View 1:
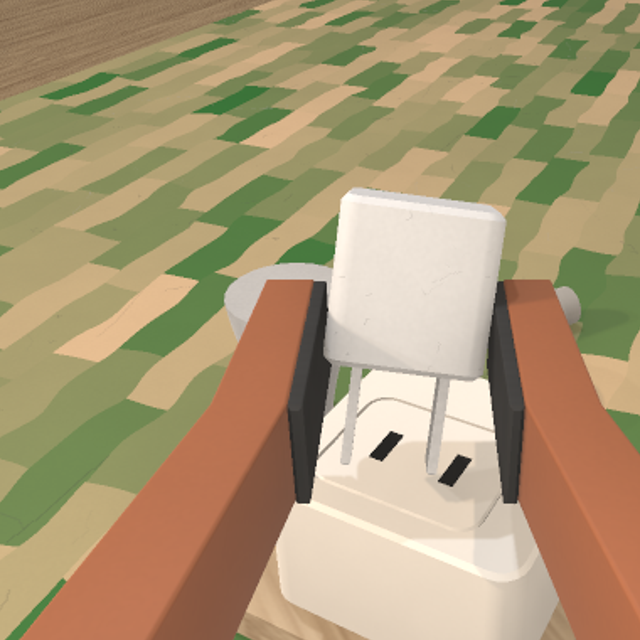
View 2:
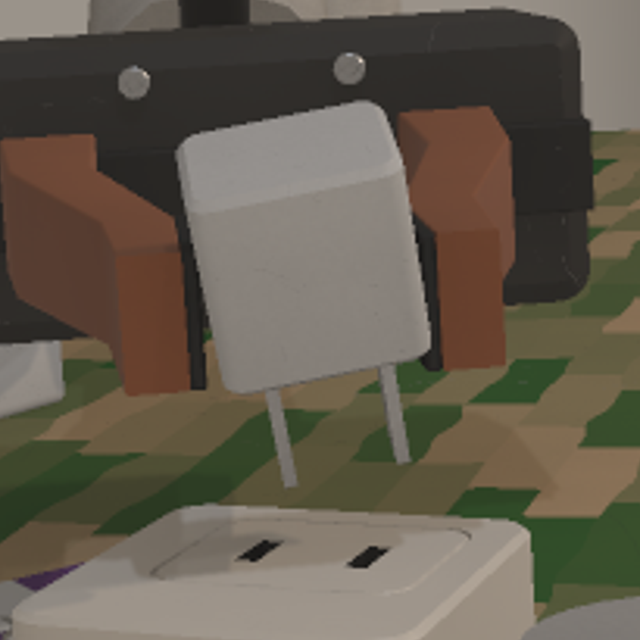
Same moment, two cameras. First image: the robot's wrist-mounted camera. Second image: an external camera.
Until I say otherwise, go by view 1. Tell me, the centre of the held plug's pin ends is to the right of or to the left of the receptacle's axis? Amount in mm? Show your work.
Tip at (388, 462), receptacle at (420, 457)
Gap along the axis ≈ 7.4 mm
Pushed straight in, it lands at (389, 499)
Its miss has a component of 31.4 px to the left
Scale that way ≈ 6.3 px/mm
Offset = 31.4 / 6.3 = 5.0 mm
Answer: left, 5.0 mm
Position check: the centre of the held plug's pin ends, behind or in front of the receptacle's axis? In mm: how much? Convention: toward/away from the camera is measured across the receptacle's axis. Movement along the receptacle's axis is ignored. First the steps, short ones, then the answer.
View 1: tip at (388, 462), receptacle at (420, 457)
View 2: tip at (344, 461), receptacle at (313, 554)
Let g be the gap along the axis, d the offset away from view 1's camera, and s the offset to the right in view 1
s ≈ -5.0 mm
In view 1 it looks -0.7 mm out along the axis: 0.76 g + 0.65 d + 0.01 s = -0.7
In view 2 it looks 10.0 mm out along the axis: 0.96 g - 0.28 d - 0.03 s = 10.0
Solving: g = 7.4 mm, d = -9.7 mm
Answer: in front, 9.7 mm
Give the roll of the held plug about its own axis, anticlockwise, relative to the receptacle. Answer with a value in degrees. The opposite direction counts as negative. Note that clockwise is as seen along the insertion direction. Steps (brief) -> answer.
Across its tip, its midline runs from (341, 457) to (435, 468)
Matched to the receptacle, that would run from (348, 449) to (430, 476)
So it's rolled about 28° anticlockwise
Answer: 28
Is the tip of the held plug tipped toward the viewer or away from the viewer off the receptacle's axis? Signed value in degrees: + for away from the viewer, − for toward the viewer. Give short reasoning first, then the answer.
If it were straight, the held plug would be seen about 49° from end-on
It's seen about 69° from end-on
Its top leans 69 - 49 = 20° away from the viewer, so its tip points toward the viewer
Answer: -20
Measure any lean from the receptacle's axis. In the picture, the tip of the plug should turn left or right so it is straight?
right
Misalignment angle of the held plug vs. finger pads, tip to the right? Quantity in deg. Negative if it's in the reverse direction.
-8
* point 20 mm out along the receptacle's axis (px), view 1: (420, 356)
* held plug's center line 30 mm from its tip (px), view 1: (414, 265)
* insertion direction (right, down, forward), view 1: [0.00, 0.87, 0.50]
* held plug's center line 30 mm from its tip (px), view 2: (300, 229)
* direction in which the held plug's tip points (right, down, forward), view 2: [0.15, 0.87, 0.47]
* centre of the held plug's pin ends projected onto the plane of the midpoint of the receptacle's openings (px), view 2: (348, 526)
